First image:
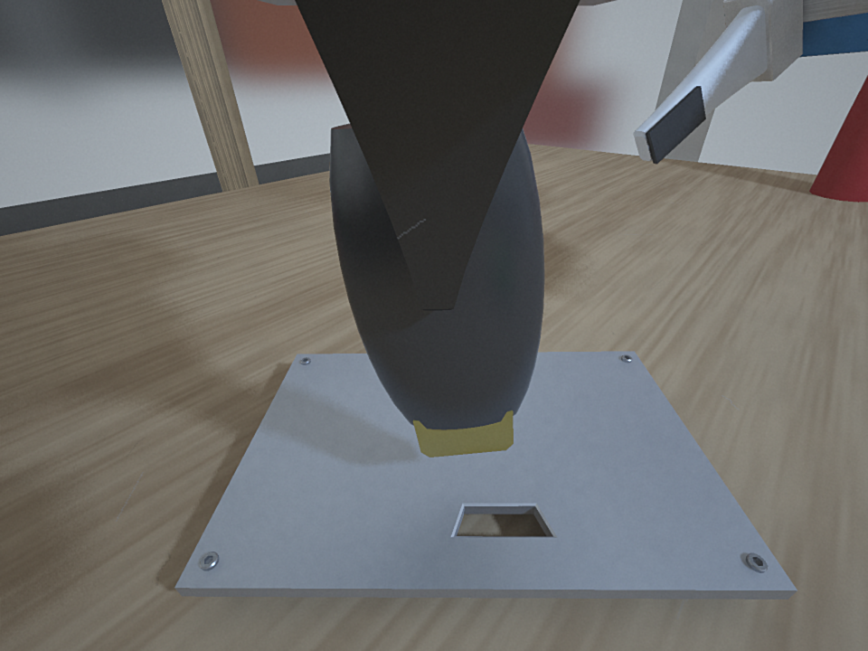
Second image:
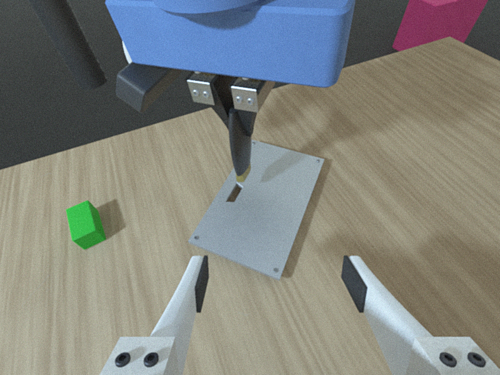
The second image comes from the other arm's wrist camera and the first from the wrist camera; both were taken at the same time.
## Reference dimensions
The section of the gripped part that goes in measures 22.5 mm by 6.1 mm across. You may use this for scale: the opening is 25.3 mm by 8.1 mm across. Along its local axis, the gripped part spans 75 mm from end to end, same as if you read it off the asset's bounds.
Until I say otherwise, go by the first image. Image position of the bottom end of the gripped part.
(467, 445)
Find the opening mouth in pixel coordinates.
(501, 519)
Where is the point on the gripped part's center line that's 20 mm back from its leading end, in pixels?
(459, 390)
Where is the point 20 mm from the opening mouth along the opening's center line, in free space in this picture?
(507, 472)
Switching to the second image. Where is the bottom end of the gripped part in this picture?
(244, 176)
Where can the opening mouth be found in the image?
(234, 193)
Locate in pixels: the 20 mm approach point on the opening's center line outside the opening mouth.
(233, 180)
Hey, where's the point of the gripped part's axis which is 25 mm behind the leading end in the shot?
(242, 156)
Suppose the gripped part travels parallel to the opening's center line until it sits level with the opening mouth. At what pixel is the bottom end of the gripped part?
(245, 188)
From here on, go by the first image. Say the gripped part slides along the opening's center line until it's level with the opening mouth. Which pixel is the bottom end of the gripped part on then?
(465, 491)
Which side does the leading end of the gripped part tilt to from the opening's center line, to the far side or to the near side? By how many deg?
4° to the far side
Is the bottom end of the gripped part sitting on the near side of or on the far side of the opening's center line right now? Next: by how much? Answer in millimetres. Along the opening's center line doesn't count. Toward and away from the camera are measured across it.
6.5 mm to the far side
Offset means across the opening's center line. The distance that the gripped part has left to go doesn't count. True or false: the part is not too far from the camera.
False
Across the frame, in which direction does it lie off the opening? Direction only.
left
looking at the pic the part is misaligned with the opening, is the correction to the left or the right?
to the right
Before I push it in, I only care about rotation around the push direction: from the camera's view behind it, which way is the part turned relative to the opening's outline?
Counterclockwise
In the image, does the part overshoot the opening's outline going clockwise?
No.
